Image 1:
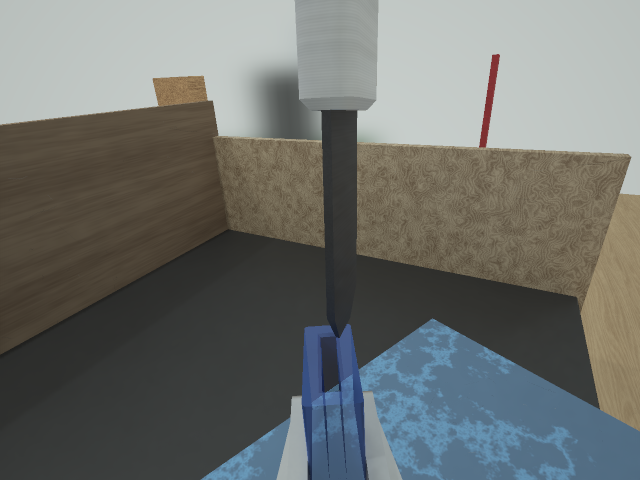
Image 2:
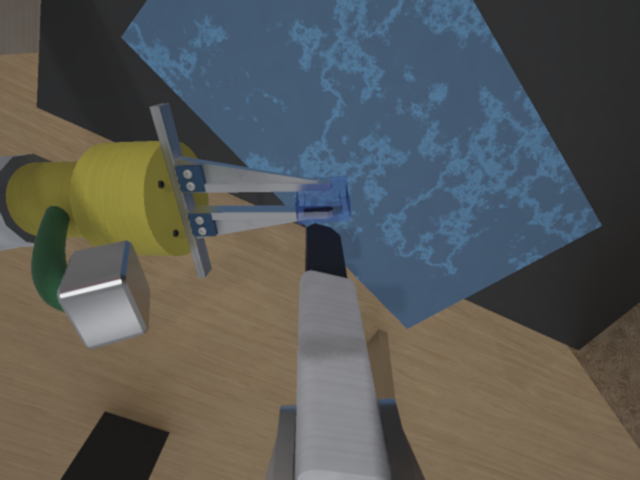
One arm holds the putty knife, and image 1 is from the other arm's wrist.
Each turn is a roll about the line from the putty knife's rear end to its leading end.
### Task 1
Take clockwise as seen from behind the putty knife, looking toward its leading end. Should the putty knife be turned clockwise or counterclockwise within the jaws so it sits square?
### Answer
Counterclockwise
